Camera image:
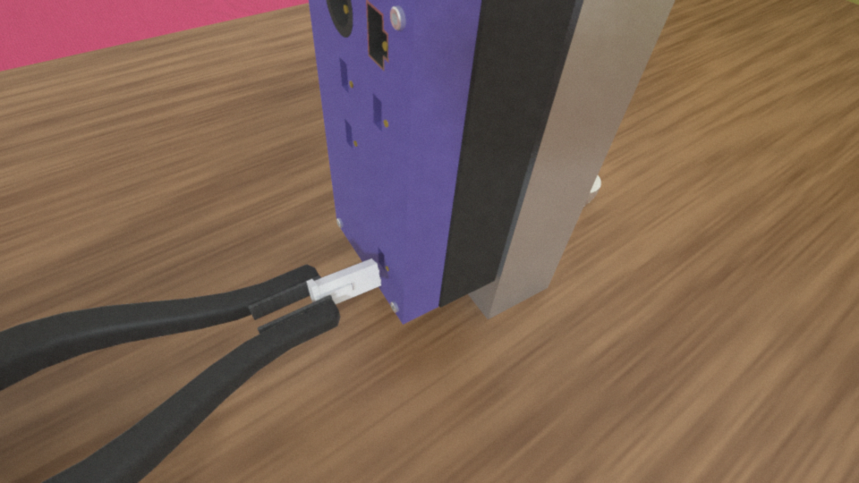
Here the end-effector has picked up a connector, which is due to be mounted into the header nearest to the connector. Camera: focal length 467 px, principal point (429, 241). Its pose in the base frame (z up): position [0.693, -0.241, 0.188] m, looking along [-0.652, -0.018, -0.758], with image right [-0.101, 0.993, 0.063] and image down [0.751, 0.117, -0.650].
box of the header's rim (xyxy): [377, 245, 384, 270]
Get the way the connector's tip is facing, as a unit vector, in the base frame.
[-0.61, 0.79, -0.06]
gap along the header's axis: 4.7 mm
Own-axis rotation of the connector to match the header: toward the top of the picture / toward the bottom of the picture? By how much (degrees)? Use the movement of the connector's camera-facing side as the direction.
24 deg down
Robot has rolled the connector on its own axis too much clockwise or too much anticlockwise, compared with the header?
anticlockwise
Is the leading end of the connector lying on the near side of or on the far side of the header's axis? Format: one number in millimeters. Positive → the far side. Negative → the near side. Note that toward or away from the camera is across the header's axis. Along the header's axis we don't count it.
-4.9
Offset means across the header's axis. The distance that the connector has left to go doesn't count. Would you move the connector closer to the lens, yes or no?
No
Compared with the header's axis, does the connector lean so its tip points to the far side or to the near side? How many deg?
3 deg to the far side
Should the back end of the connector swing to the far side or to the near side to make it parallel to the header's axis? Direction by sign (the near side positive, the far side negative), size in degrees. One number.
-3
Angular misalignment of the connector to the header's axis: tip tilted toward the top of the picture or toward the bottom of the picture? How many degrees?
2 deg down
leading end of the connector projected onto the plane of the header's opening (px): (388, 266)
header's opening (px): (381, 258)
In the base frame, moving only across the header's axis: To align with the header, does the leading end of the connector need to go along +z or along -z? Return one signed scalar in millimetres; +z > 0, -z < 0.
-1.8
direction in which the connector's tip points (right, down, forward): [0.84, -0.33, 0.43]
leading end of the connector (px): (377, 271)
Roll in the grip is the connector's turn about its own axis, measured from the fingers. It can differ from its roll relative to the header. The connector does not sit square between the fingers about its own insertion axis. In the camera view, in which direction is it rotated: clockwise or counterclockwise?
Counterclockwise
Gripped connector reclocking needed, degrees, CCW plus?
-24°
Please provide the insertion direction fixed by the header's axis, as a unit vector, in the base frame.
[-0.61, 0.79, 0.00]
